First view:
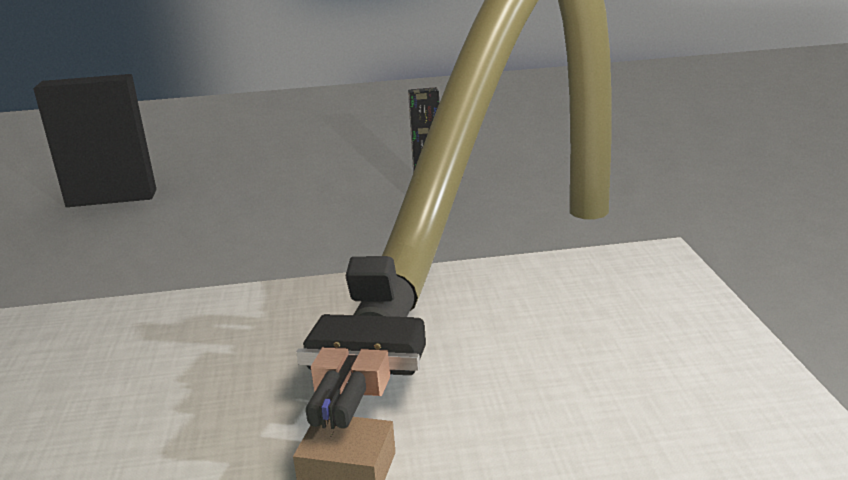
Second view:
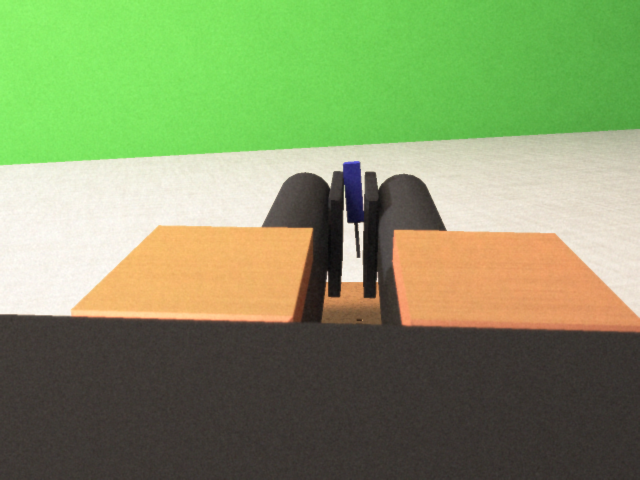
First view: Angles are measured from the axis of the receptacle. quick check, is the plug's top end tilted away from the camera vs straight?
no
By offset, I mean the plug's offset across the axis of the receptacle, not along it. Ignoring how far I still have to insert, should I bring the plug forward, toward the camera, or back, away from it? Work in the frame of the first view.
I should bring it back.
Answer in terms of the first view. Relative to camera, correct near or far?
Far
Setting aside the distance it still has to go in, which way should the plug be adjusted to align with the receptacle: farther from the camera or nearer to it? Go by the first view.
Farther
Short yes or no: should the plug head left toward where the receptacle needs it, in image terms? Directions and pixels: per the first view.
No
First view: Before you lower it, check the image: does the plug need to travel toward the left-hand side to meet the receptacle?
No
